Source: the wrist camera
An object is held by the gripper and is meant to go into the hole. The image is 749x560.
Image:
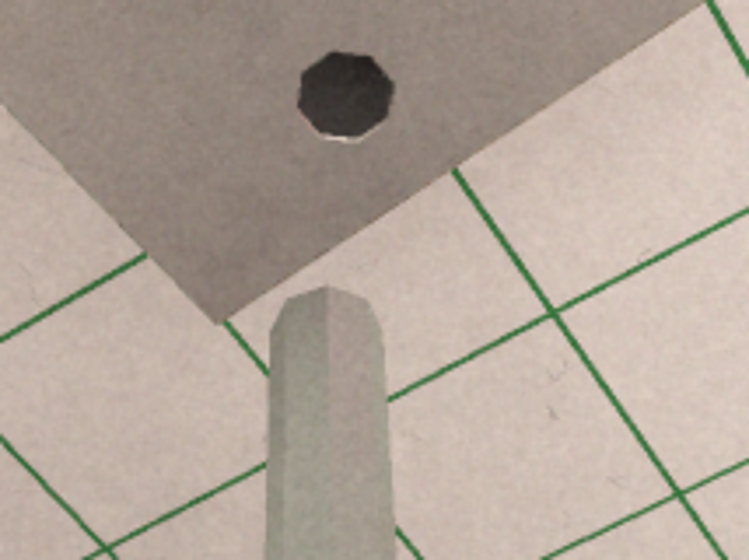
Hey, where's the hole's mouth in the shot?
(345, 97)
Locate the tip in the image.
(326, 329)
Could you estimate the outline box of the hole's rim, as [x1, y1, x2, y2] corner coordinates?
[298, 54, 392, 139]
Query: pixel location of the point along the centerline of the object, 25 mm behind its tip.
(330, 516)
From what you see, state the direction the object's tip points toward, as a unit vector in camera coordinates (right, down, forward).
[-0.01, -0.61, 0.79]
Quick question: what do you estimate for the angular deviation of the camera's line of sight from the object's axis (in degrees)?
34°
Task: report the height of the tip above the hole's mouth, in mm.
40.2 mm
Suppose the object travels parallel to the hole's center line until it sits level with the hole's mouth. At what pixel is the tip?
(321, 110)
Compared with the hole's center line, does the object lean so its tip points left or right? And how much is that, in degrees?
0°
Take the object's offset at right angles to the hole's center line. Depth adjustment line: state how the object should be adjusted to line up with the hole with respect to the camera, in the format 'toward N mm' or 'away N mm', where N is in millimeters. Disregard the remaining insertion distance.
toward 1.4 mm
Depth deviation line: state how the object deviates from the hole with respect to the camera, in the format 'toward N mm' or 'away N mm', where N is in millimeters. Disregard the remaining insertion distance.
away 1.4 mm
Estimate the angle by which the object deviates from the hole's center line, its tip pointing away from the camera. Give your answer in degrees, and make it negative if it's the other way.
0
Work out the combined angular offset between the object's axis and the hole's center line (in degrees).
0°
